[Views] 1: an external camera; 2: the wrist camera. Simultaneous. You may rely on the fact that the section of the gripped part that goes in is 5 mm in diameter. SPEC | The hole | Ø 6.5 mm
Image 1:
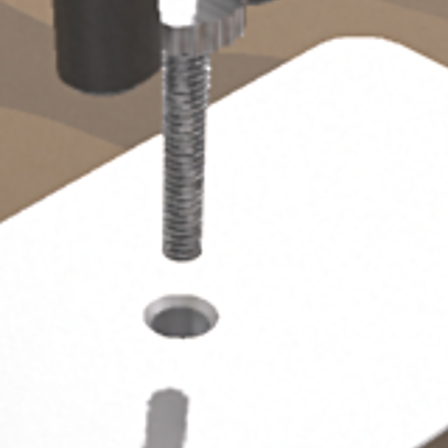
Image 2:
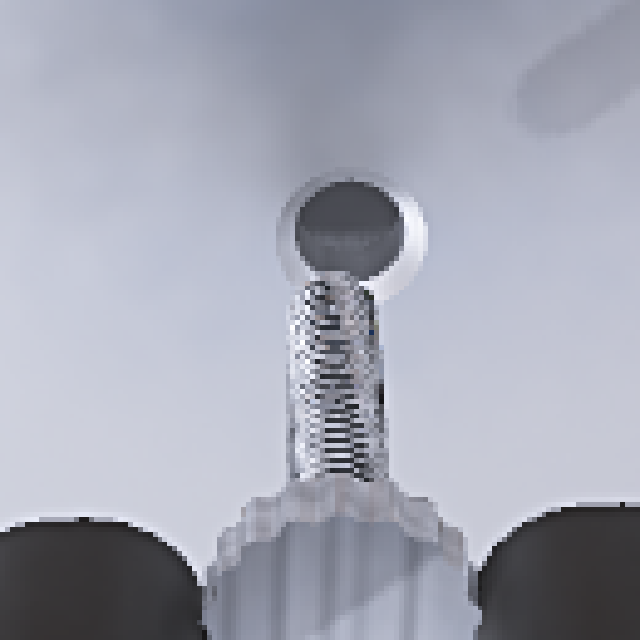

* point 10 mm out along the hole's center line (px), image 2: (353, 312)
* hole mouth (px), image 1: (180, 316)
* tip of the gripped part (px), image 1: (182, 252)
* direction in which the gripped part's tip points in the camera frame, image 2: [-0.04, -0.51, 0.86]
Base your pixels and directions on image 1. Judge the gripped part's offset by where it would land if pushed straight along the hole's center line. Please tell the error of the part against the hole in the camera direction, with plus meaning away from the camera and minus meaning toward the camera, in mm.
+1.5 mm
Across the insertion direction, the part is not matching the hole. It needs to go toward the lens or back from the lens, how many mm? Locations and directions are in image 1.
Toward the lens, 1.5 mm.
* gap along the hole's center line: 7.7 mm
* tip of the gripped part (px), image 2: (332, 311)
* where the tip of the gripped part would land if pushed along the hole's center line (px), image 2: (331, 255)
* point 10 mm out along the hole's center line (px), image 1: (182, 243)
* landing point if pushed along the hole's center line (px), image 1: (180, 307)
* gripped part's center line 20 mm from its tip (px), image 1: (185, 98)
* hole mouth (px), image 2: (350, 239)
